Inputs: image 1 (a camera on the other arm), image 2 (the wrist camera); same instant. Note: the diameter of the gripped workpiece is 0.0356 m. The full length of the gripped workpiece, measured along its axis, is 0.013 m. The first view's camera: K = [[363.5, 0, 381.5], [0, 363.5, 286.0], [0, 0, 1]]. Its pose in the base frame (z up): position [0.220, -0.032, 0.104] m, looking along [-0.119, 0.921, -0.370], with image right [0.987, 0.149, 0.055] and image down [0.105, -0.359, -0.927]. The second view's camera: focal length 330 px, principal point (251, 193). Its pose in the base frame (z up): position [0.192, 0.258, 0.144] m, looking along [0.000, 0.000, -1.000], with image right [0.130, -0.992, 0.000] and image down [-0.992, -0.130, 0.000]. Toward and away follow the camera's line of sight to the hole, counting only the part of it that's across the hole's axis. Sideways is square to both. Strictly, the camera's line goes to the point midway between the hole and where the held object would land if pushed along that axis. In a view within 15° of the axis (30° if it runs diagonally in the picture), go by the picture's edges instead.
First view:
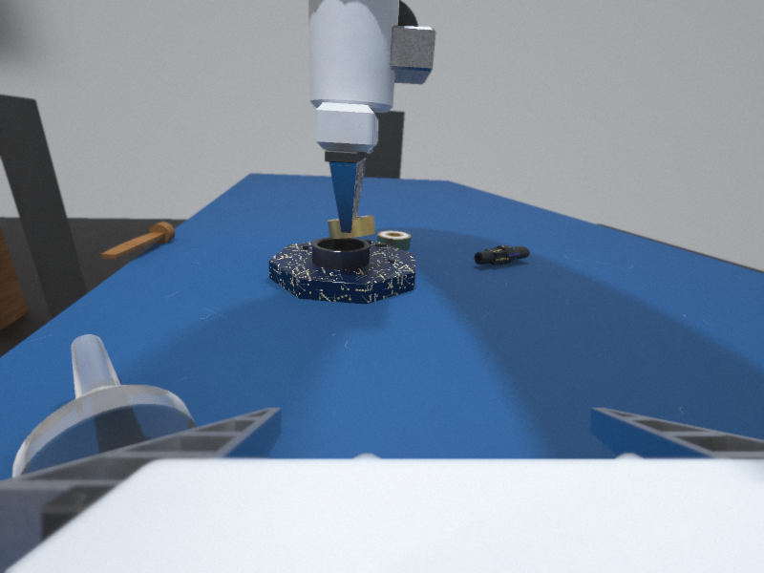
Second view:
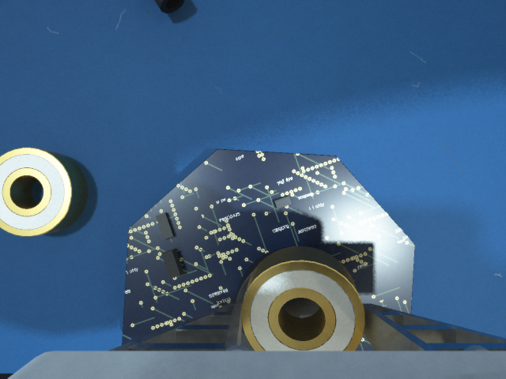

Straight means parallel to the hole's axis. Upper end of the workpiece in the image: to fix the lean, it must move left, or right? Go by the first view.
right
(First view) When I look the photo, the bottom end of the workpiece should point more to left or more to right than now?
left
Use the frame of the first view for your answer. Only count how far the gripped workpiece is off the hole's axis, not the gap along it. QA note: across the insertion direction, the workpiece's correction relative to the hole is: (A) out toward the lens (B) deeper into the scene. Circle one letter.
B
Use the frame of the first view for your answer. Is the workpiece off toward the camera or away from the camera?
toward the camera
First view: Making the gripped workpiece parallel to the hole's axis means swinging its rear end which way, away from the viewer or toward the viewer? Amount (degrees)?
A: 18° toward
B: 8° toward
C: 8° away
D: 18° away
B
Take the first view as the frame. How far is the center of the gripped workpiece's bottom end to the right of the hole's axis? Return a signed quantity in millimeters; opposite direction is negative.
+8.8
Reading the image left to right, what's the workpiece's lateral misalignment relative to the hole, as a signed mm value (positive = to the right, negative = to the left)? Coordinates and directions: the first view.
+8.8 mm
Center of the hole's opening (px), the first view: (341, 243)
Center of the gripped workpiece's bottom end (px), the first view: (352, 235)
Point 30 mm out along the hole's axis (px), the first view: (341, 204)
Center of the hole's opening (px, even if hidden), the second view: (298, 317)
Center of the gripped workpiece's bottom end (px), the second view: (300, 298)
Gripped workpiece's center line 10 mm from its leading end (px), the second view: (301, 314)
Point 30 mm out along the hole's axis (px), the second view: (314, 361)
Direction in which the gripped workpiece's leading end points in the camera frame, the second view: [0.13, -0.16, 0.98]
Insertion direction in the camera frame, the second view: [0.00, 0.00, 1.00]
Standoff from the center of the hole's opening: 7.2 mm
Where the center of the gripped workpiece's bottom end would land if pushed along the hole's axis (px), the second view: (297, 291)
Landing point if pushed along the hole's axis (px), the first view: (352, 244)
